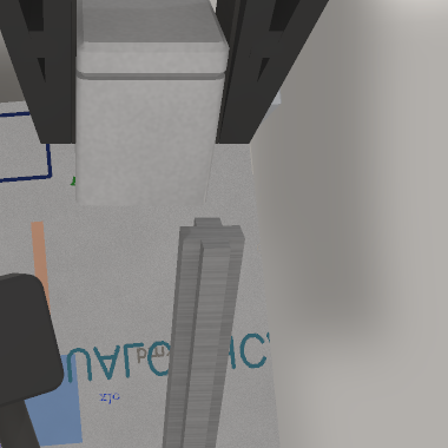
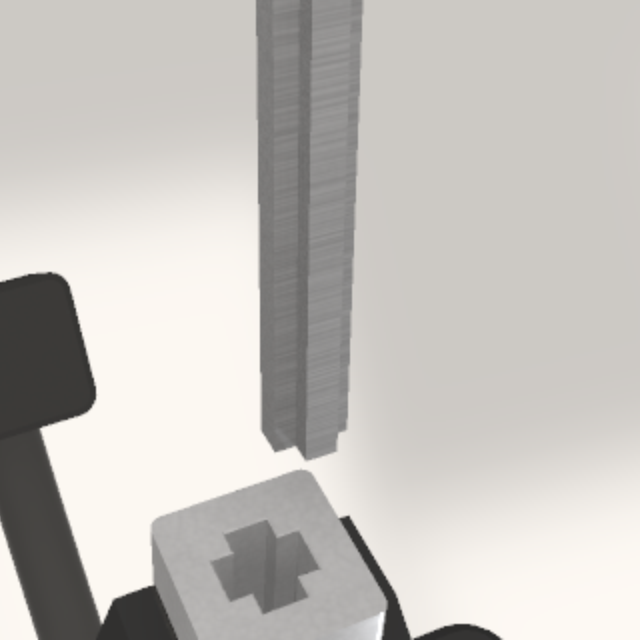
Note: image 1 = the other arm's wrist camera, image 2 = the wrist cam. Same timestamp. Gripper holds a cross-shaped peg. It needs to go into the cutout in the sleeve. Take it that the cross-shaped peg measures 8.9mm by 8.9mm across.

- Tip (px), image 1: (212, 232)
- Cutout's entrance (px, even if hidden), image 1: (136, 170)
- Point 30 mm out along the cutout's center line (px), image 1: (126, 310)
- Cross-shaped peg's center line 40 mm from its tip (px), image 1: (190, 426)
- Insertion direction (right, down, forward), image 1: [0.00, -0.75, -0.66]
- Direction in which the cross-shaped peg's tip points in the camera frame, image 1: [-0.02, -0.82, -0.57]
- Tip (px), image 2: (304, 430)
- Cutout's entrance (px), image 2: (265, 563)
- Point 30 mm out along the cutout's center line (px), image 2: (273, 363)
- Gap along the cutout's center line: 2.9 mm
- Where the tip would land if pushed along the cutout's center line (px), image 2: (302, 447)
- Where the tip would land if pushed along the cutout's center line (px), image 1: (214, 216)
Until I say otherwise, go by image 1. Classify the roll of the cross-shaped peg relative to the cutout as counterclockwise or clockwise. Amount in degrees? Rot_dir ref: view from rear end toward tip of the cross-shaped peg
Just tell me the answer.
Clockwise, 1°
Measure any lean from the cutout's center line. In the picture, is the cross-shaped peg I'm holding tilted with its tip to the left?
Yes
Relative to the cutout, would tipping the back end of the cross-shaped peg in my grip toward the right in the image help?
No
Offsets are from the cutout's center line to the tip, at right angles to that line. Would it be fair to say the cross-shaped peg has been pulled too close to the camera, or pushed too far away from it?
pulled
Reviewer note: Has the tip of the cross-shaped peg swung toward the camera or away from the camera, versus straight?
The tip has swung 6° away from the camera.
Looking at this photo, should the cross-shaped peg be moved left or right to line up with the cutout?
It should be moved left.
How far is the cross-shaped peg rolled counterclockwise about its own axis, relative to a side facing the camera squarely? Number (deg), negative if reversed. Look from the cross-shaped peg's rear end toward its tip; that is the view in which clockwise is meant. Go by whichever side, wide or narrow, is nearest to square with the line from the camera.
-13
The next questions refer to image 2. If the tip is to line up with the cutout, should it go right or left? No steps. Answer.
Left
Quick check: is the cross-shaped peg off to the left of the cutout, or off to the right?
It's off to the right.
